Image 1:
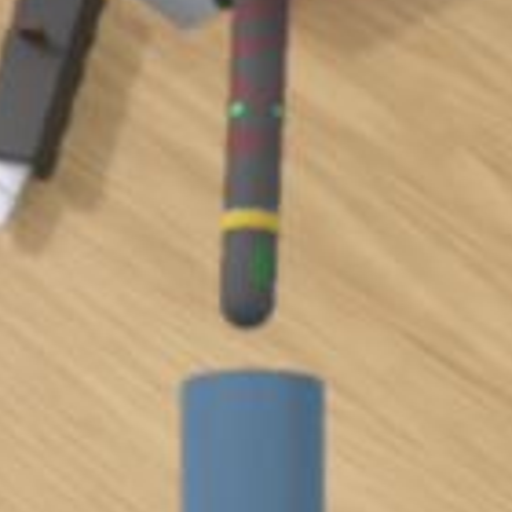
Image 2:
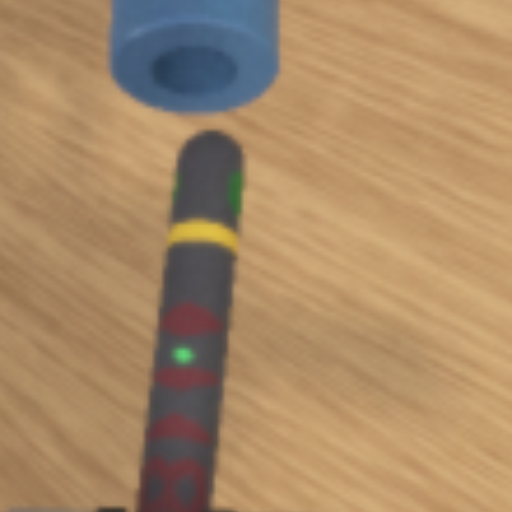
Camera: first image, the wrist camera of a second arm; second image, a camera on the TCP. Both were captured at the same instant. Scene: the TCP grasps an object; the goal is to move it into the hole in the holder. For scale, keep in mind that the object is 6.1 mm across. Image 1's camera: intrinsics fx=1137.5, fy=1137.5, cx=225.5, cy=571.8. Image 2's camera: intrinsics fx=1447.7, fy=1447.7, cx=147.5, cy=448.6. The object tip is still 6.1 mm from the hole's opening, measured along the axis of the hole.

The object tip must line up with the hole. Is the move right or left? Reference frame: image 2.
Left

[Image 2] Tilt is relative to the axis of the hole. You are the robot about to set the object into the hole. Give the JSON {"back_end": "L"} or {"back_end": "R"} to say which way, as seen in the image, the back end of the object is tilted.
{"back_end": "L"}
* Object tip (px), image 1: (245, 329)
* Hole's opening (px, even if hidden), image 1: (251, 382)
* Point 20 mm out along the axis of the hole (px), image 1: (251, 192)
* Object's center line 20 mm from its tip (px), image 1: (254, 139)
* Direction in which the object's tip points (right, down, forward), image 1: [-0.05, 1.00, 0.03]
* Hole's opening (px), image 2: (193, 71)
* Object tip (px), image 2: (214, 135)
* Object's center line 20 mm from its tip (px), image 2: (191, 343)
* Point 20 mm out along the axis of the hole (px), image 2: (188, 274)
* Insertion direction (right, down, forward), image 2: [0.03, -0.95, 0.31]
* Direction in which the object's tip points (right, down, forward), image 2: [0.11, -0.94, 0.31]
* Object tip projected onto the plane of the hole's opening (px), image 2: (215, 76)
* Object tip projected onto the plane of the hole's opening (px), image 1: (246, 386)
